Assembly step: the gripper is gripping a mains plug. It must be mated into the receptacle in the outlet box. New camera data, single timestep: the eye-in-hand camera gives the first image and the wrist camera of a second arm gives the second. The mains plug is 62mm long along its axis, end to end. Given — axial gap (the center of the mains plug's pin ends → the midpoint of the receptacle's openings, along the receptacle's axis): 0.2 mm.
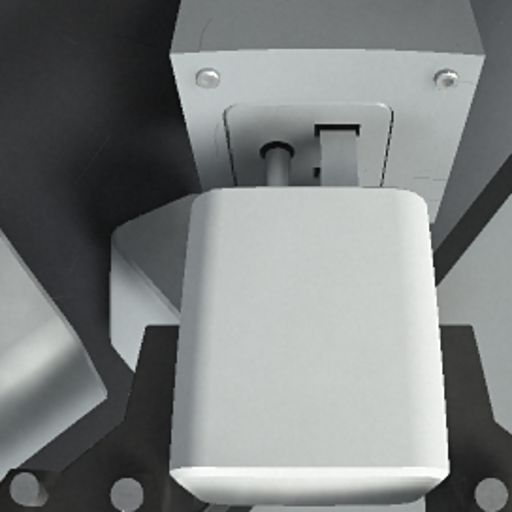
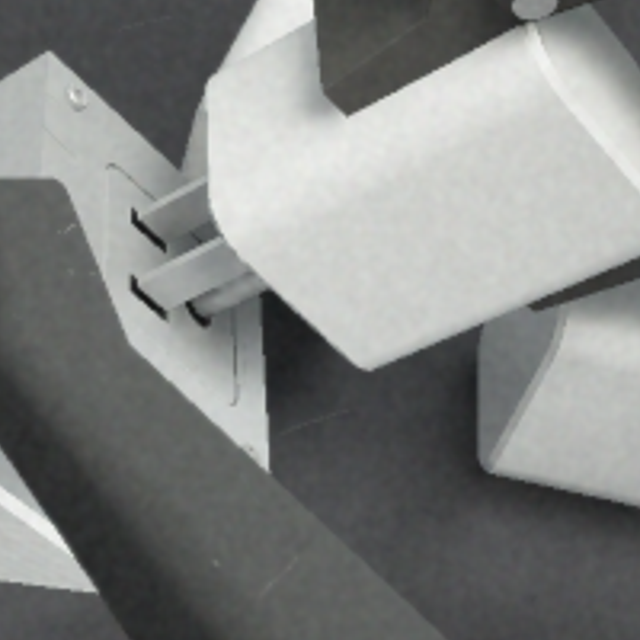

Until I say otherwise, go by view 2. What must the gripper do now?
It's lined up and straight, so guide it straight in.
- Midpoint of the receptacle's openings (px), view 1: [308, 152]
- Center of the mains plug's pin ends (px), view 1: [309, 153]
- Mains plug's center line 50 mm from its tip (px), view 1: [309, 413]
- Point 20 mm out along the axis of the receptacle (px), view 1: [309, 242]
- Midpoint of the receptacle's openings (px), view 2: [171, 283]
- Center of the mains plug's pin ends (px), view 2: [172, 281]
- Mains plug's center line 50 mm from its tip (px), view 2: [504, 116]
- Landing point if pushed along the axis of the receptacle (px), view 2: [171, 281]
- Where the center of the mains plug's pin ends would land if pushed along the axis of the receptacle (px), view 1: [309, 153]
